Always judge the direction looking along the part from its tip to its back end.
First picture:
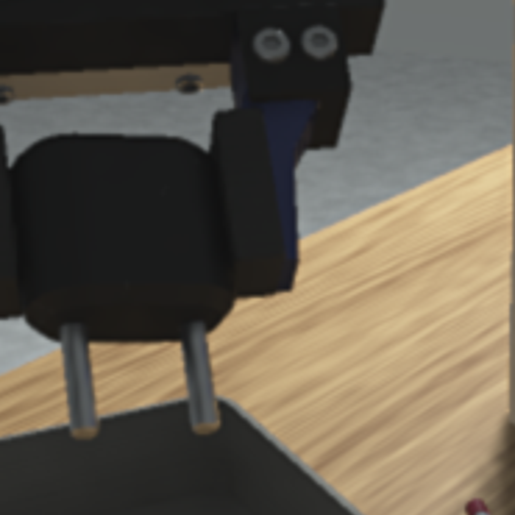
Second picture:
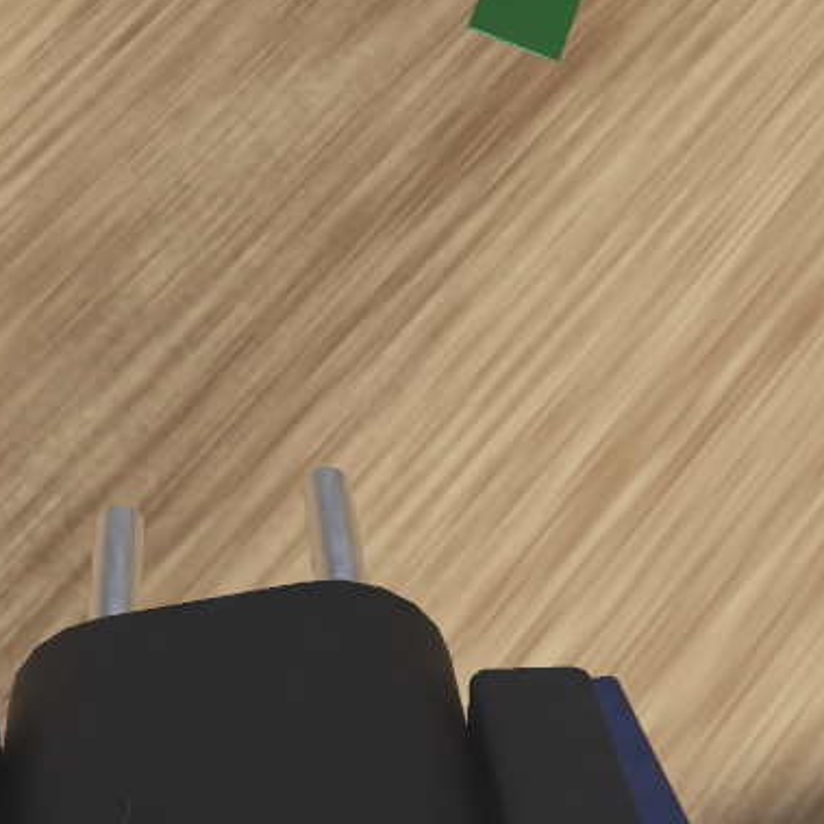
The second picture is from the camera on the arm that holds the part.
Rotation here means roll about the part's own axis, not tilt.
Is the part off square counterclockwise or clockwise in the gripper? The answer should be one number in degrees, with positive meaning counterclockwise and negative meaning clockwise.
-11
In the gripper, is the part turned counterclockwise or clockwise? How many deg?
11 deg clockwise
